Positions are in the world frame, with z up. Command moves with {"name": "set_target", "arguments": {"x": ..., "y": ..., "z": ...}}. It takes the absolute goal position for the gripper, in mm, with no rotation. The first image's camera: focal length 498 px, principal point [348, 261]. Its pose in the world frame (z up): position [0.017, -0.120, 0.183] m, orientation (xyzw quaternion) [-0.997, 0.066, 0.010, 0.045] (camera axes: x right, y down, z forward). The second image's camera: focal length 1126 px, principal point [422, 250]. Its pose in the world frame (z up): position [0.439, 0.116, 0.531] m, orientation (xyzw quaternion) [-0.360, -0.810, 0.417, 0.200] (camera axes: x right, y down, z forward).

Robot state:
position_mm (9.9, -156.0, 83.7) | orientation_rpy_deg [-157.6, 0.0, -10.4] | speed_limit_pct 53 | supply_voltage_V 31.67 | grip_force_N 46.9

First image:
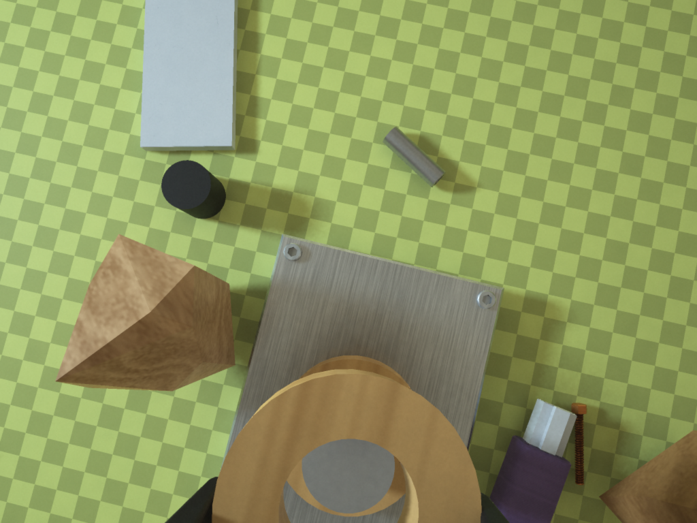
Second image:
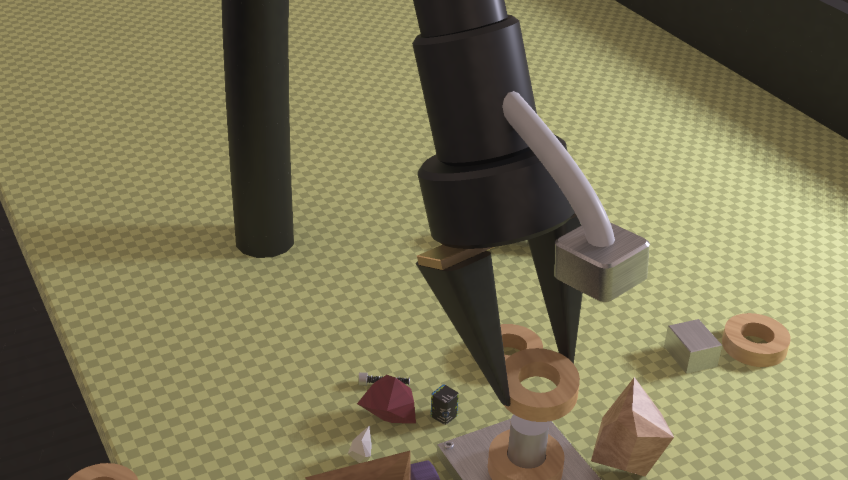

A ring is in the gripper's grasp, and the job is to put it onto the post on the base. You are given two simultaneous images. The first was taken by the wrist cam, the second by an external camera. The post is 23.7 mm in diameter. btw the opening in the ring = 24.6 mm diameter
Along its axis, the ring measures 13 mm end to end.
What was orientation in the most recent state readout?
[-157.6, 0.0, -10.4]

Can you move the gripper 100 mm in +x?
{"name": "set_target", "arguments": {"x": 109.9, "y": -156.0, "z": 83.7}}

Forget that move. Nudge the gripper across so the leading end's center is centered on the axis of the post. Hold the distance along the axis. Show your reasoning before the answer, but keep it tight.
Now at (9.9, -156.0, 83.7)
Move by (-0.5, -3.6, 0.0)
x: 9.9 - 0.5 = 9.4
y: -156.0 - 3.6 = -159.6
z: 83.7 + 0.0 = 83.7
=> {"name": "set_target", "arguments": {"x": 9.4, "y": -159.6, "z": 83.7}}
